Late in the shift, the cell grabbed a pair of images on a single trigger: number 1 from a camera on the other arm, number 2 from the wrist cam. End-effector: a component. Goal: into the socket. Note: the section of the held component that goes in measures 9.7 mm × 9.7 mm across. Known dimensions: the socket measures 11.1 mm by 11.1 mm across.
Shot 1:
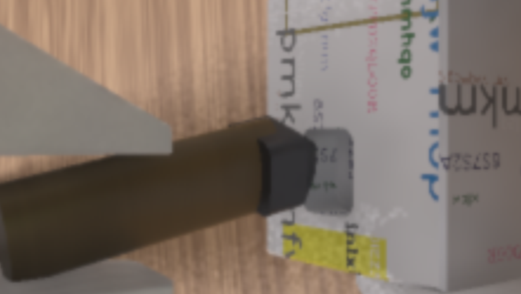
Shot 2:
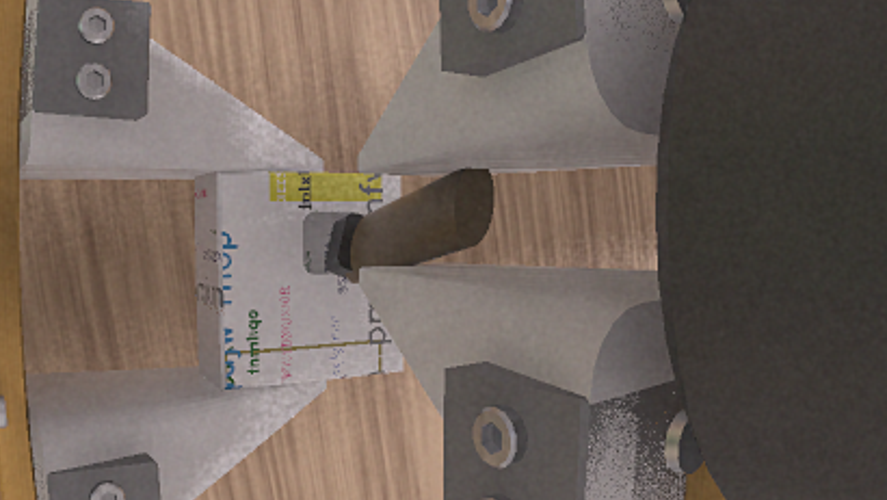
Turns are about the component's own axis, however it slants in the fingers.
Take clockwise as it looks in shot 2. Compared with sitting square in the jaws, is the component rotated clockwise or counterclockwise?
clockwise
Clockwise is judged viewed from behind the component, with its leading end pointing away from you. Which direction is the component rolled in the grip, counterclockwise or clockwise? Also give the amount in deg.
clockwise, 20 deg
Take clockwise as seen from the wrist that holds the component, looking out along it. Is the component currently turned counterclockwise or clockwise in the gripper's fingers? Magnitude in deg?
clockwise, 20 deg
